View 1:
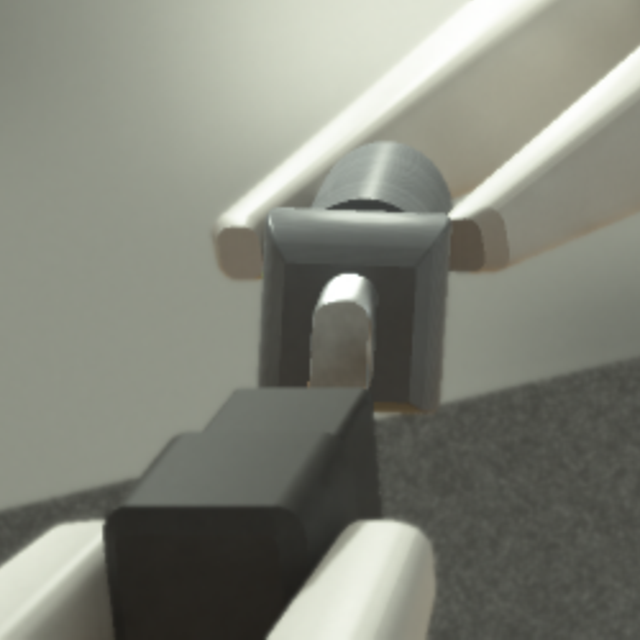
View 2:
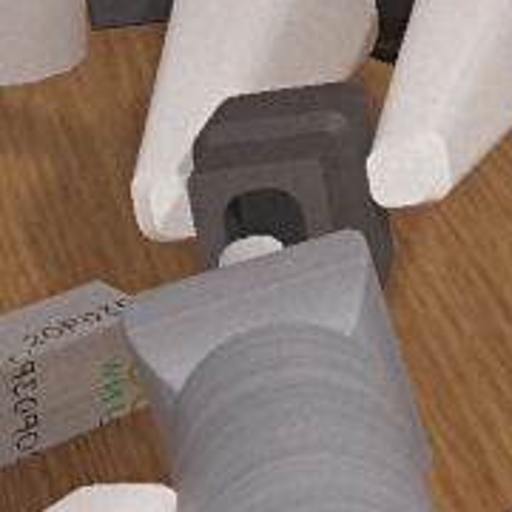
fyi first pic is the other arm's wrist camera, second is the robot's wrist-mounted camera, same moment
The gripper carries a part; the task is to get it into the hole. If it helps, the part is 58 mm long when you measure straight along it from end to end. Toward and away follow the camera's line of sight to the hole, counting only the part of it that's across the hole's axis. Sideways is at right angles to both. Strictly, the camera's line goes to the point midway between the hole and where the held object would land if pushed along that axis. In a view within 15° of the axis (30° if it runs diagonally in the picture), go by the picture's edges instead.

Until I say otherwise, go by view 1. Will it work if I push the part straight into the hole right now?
Not yet. Tilt the part's rear end 5.3° right and 12.8° to the near side, pivoting on its tip. Twist it 5.9° clockwise, as seen from its rear end. Move the part 0.0041 m right and 0.0006 m to the far side. Then guide it straight in.
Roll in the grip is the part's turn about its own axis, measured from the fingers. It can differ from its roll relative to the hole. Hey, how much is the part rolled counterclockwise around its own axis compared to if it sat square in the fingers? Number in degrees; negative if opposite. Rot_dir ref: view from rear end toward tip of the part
10.8
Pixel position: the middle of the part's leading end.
(339, 358)
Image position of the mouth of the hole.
(310, 486)
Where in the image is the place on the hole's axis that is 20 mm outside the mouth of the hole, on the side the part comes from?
(376, 383)
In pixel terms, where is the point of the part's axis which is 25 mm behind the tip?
(361, 289)
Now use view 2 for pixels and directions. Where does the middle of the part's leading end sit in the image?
(264, 296)
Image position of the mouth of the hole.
(269, 259)
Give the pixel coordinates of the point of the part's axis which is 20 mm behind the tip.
(285, 406)
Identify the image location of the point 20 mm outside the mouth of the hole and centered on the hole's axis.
(230, 336)
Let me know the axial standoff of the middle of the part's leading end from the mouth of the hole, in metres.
0.0193
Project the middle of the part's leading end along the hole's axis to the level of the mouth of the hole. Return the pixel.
(299, 224)
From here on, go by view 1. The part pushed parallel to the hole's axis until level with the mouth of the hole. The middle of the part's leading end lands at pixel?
(270, 455)
